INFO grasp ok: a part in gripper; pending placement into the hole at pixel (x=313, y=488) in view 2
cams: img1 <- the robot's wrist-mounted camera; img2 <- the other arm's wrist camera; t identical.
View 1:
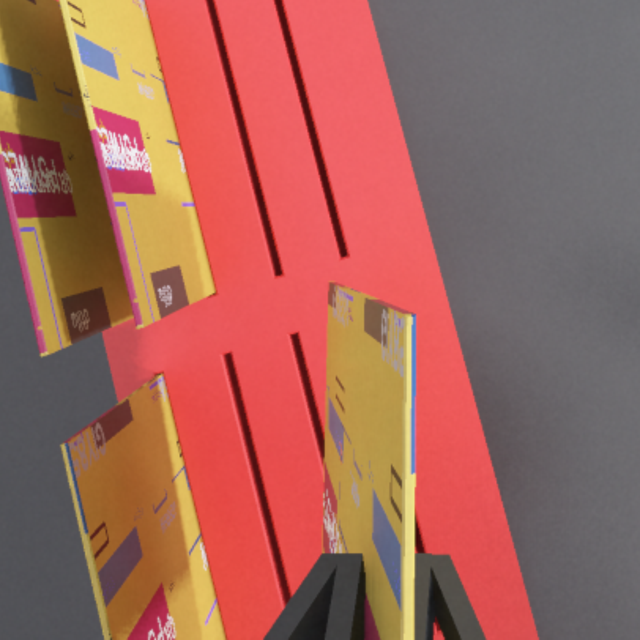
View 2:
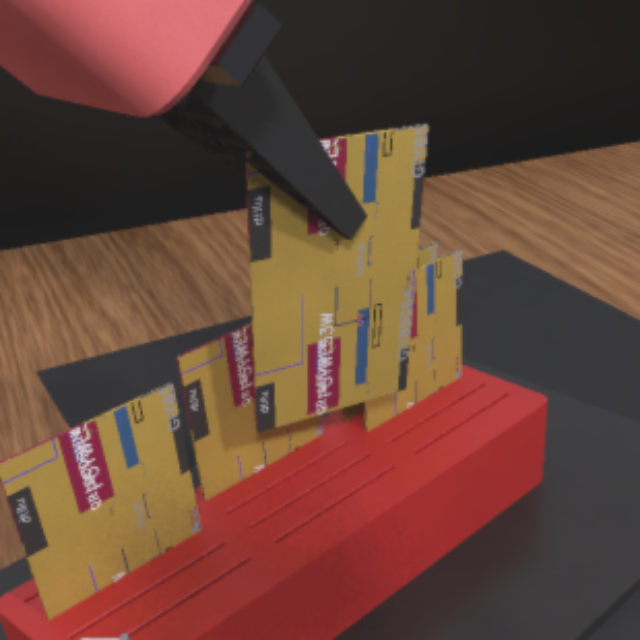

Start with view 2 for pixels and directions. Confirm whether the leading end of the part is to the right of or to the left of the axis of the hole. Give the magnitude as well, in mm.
Right, 9 mm
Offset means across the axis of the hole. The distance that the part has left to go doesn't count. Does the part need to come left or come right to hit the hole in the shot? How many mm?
Left, 9 mm
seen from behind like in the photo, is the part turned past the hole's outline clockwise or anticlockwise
clockwise
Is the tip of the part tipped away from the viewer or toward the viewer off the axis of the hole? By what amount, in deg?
Away, 5°
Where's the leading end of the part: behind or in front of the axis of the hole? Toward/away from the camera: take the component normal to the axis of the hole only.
Behind
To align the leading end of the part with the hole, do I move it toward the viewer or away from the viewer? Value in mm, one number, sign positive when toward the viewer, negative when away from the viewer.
4
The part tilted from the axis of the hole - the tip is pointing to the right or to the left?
Left
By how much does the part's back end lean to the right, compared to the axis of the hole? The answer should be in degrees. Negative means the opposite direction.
5
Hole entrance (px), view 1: (332, 491)
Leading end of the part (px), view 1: (327, 470)
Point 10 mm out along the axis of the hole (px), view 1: (329, 508)
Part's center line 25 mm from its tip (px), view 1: (339, 510)
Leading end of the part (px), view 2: (333, 410)
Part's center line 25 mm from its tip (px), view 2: (335, 341)
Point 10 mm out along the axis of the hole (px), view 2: (310, 463)
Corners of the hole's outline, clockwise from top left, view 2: (251, 524), (366, 454), (369, 455), (254, 526)
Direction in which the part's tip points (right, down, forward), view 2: [-0.07, 0.76, 0.65]
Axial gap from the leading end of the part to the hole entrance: 27 mm
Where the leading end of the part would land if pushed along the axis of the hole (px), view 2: (339, 479)
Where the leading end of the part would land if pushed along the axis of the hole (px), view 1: (336, 431)
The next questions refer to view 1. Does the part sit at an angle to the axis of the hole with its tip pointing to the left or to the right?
Left
